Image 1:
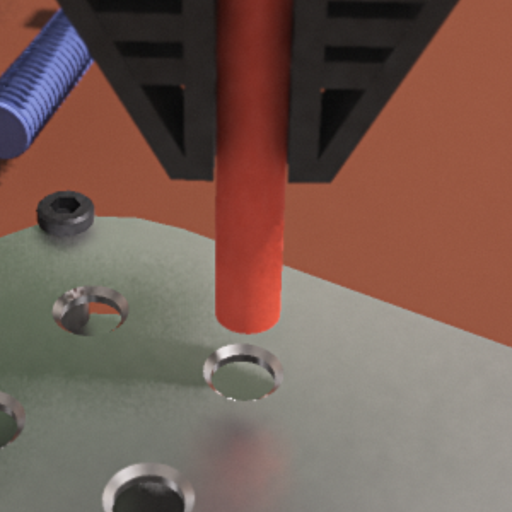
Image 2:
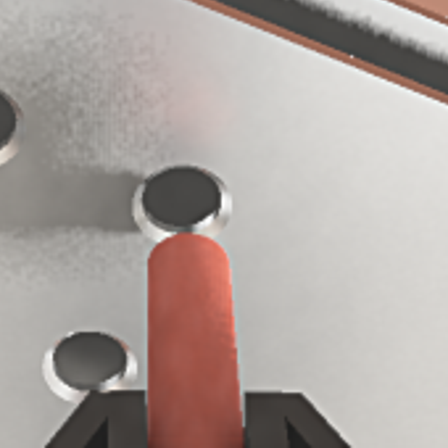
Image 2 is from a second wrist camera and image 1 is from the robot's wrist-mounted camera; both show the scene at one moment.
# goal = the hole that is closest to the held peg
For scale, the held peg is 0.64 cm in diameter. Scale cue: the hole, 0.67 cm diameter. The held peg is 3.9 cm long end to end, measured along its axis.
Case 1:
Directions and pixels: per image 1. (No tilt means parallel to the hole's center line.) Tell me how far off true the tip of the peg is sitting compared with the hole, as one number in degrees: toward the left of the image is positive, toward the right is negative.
-2°

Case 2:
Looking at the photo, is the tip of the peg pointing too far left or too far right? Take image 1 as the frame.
It's pointing too far right.
